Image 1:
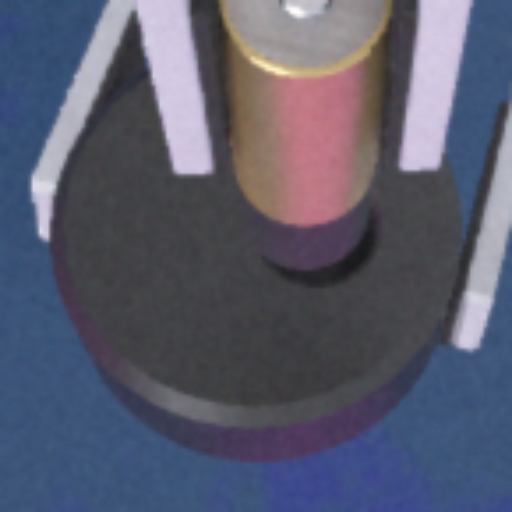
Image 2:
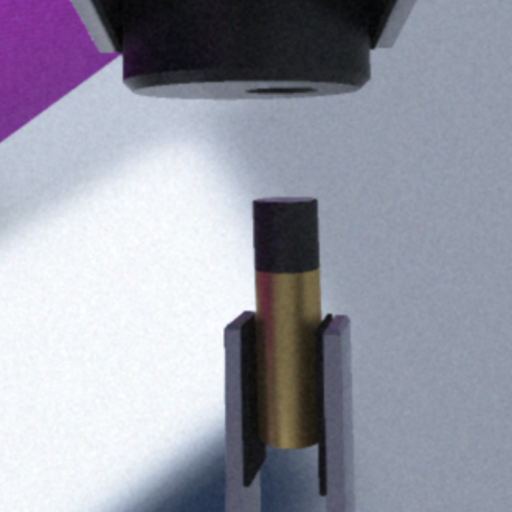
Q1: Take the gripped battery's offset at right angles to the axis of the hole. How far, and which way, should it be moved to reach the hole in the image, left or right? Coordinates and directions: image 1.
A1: 1.5 mm right

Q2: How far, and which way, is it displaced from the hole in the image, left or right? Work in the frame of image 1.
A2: 1.5 mm left

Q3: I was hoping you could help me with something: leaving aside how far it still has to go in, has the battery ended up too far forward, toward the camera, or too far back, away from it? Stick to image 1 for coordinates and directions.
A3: forward
